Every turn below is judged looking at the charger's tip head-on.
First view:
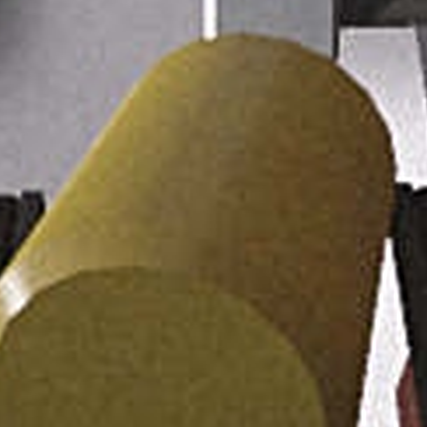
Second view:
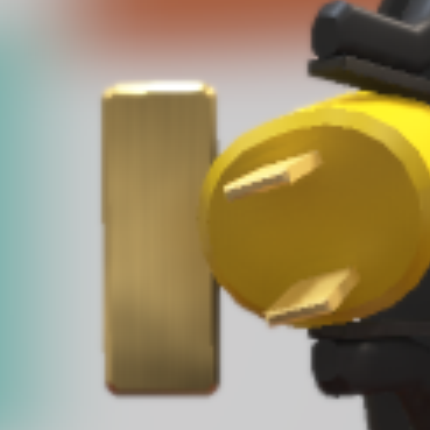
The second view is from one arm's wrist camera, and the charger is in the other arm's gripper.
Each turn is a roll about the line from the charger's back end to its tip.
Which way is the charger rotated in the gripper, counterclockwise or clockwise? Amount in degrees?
Counterclockwise, 15 degrees

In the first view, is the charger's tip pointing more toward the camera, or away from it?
Away

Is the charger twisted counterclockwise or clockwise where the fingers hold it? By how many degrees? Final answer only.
Counterclockwise, 15 degrees
